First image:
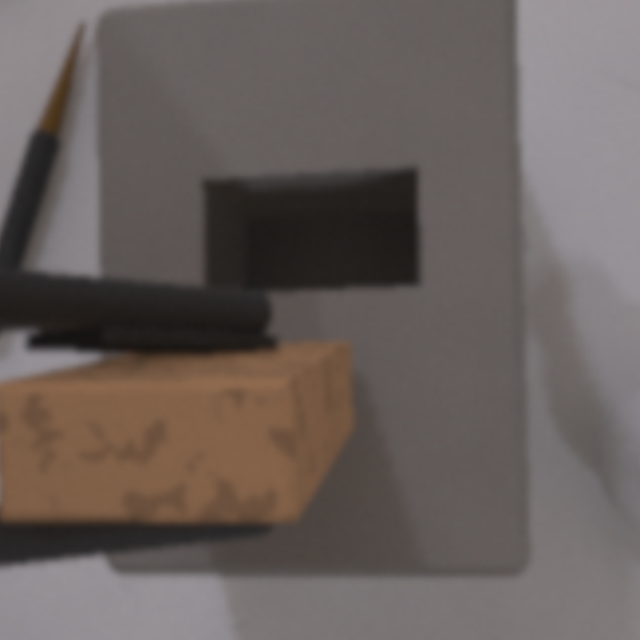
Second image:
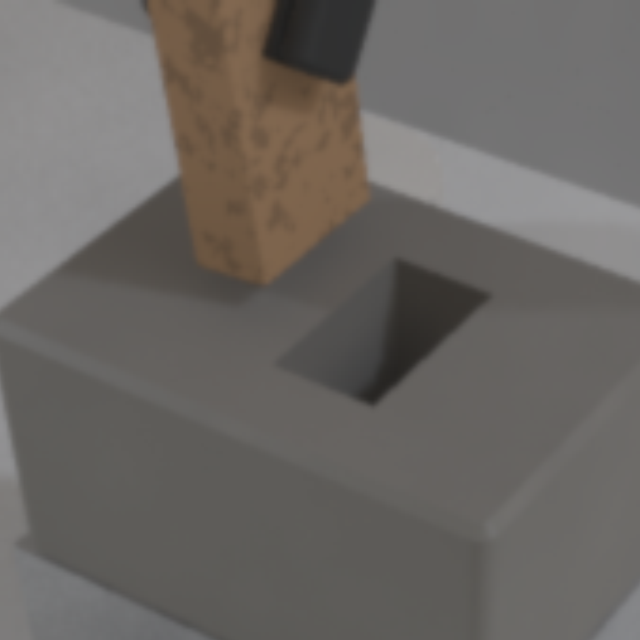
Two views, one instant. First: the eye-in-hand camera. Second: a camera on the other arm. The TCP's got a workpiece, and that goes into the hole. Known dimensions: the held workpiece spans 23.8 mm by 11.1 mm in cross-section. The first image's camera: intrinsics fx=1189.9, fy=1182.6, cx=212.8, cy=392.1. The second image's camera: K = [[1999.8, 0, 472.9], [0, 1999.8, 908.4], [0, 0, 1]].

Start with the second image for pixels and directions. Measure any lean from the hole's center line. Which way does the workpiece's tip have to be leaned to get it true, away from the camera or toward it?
Away
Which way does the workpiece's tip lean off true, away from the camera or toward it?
Toward
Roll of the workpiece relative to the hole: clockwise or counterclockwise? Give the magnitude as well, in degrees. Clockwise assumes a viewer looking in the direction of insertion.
0°
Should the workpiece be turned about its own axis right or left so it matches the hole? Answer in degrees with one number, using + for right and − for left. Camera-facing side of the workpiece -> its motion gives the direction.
0
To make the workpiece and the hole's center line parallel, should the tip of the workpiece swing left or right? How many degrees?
Left, 5°
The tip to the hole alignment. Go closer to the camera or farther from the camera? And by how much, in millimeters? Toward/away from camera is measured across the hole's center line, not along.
Closer, 17.1 mm
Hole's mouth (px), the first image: [309, 231]
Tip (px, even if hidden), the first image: [259, 386]
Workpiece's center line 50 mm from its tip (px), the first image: [174, 432]
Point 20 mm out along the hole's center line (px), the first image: [290, 205]
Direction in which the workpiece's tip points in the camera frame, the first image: [0.19, -0.09, 0.98]
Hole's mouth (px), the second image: [384, 329]
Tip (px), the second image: [286, 236]
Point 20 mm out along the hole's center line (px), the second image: [382, 188]
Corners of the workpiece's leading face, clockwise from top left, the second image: [206, 268], [305, 189], [363, 205], [265, 286]
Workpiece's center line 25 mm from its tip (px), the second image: [257, 51]
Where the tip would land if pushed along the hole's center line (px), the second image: [287, 254]
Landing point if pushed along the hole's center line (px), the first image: [262, 386]
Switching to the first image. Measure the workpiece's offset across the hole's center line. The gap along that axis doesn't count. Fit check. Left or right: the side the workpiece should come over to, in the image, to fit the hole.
Right
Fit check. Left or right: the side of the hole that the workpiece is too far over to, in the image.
Left
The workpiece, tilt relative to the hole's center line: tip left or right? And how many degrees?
0°
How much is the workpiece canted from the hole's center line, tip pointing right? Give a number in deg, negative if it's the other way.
0
